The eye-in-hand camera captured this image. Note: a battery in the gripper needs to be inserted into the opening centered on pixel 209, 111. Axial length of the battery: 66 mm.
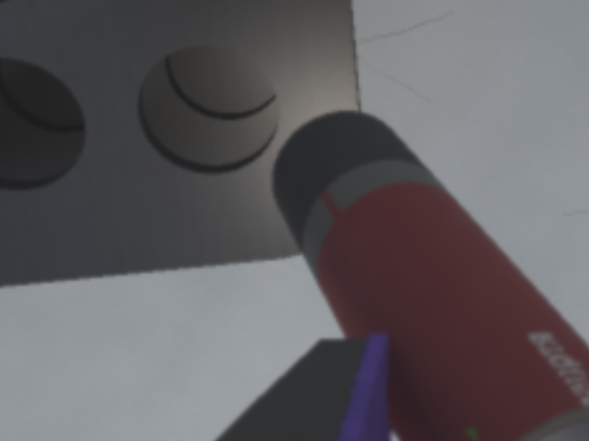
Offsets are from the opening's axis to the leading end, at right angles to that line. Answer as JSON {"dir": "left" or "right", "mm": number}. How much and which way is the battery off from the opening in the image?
{"dir": "right", "mm": 18}

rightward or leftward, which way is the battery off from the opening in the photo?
rightward

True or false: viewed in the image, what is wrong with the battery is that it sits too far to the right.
True

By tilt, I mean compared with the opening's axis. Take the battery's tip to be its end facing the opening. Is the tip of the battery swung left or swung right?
It's swung left.

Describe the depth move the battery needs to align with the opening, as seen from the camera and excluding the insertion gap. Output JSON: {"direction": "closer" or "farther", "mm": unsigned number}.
{"direction": "closer", "mm": 2}
